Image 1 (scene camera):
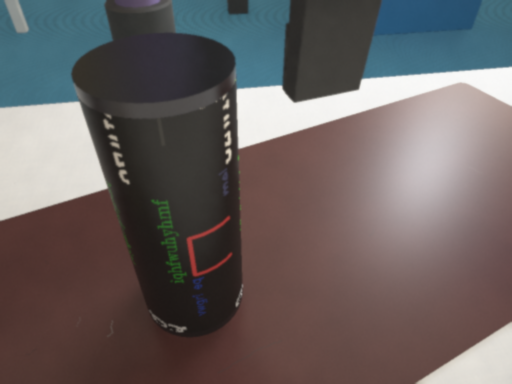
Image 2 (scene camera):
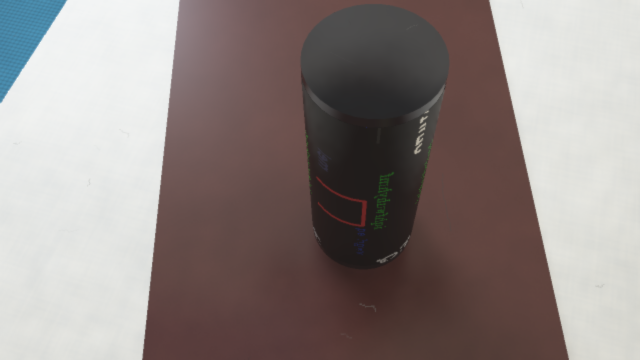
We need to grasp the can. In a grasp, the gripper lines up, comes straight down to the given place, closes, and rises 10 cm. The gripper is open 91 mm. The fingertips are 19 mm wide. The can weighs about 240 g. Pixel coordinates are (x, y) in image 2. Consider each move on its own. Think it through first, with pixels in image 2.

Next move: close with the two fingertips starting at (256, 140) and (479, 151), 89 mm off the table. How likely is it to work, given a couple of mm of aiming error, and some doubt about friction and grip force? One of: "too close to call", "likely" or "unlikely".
Way in: clear.
The fingers overlap it by 45 mm from their tips.
Width at the pads: 52 mm
Once gripped, the pads press on it head-on.
Weight: about 240 g
Center of mass: (367, 157), 8 mm horizontally from the middle of where it's gripped
The pads can hold that.
Answer: likely

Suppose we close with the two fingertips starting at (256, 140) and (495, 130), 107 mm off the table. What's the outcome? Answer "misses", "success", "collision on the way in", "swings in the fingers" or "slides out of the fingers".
Way in: clear.
The fingers overlap it by 27 mm from their tips.
Width at the pads: 51 mm
Once gripped, the pads press on it about 15° from head-on.
Weight: about 240 g
Center of mass: (367, 157), 15 mm horizontally from the middle of where it's gripped
The pads can hold that.
Answer: success

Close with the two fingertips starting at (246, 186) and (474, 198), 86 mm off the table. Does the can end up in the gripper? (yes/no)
Way in: clear.
The fingers overlap it by 48 mm from their tips.
They meet a corner or a slope.
That's too steep for friction to hold.
Answer: no
